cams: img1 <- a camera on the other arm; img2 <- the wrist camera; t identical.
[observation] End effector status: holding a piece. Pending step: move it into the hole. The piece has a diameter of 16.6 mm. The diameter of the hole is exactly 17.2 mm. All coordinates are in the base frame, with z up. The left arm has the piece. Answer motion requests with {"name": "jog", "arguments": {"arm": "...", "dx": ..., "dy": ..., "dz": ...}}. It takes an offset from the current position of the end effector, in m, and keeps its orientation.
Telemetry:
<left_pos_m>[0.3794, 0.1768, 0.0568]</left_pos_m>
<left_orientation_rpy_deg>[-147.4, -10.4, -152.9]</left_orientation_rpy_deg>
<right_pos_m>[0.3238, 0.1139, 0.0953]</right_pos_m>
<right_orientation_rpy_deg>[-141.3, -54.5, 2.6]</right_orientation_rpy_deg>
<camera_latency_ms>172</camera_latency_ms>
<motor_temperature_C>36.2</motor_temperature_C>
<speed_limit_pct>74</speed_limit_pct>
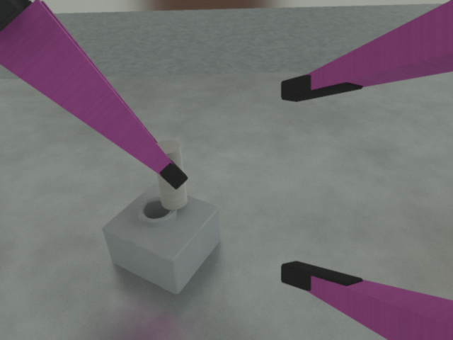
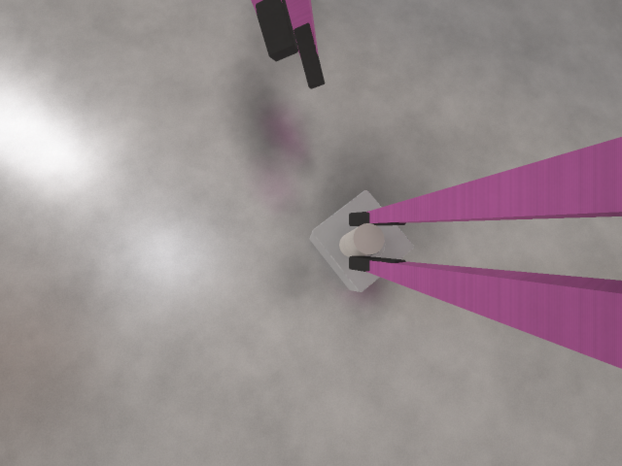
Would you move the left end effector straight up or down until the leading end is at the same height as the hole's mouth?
{"name": "jog", "arguments": {"arm": "left", "dx": 0.0000, "dy": 0.0000, "dz": -0.0006}}
